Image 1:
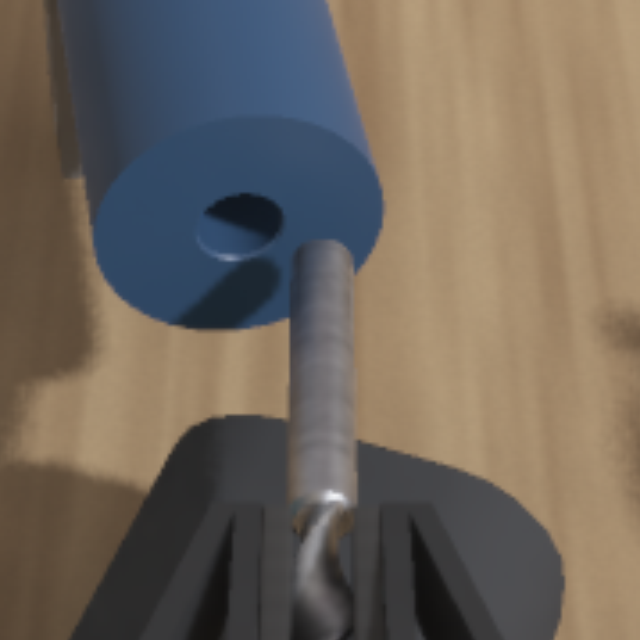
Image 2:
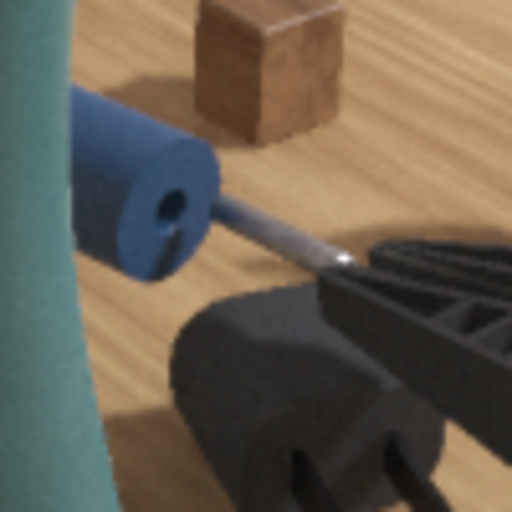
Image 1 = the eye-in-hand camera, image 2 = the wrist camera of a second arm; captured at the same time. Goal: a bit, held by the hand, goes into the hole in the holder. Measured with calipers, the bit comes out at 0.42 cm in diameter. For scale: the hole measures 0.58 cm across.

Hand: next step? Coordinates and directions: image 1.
Tilt the bit's back end 9° right and 7° farther from the camera, pivoting on its leading end. Shift the bit 4.9 mm left and 0.8 mm closer to the camera. Then guide it straight in.
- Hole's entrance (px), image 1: [240, 227]
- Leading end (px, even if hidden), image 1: [321, 259]
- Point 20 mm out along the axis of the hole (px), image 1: [288, 446]
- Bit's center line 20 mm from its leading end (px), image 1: [321, 467]
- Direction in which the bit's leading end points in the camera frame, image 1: [0.00, -0.57, 0.82]
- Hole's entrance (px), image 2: [170, 211]
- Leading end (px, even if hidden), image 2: [219, 207]
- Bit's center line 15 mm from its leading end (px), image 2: [294, 246]
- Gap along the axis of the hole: 4.0 mm
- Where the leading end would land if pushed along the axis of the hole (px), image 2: [196, 196]
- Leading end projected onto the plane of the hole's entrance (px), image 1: [311, 218]
